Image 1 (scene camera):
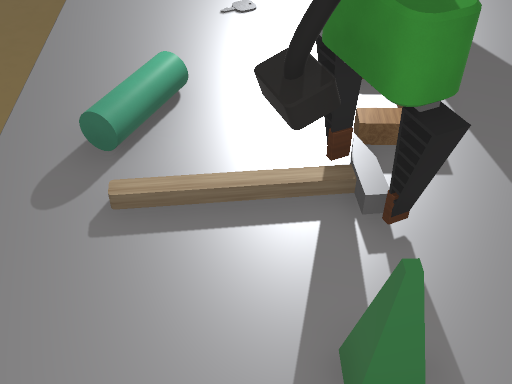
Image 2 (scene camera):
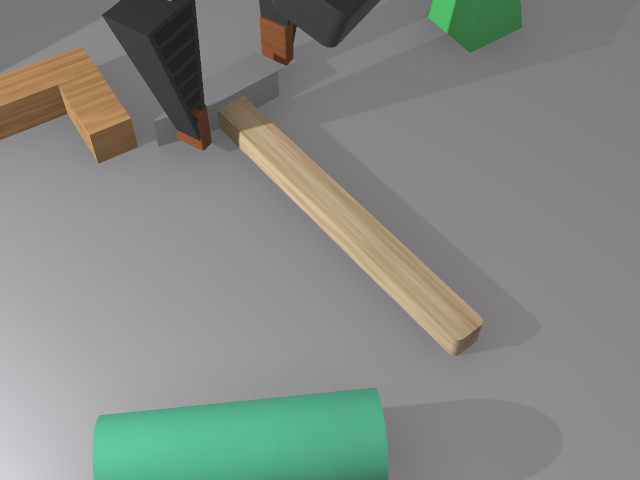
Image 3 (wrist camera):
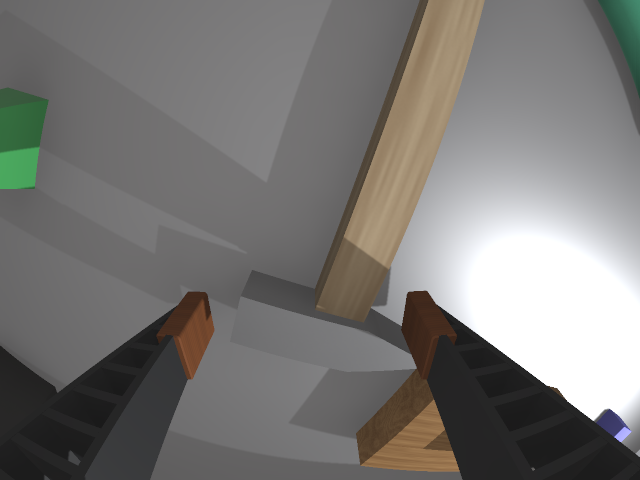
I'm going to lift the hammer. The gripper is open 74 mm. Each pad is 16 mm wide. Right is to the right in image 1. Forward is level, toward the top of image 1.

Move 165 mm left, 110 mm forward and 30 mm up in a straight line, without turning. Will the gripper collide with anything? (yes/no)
yes
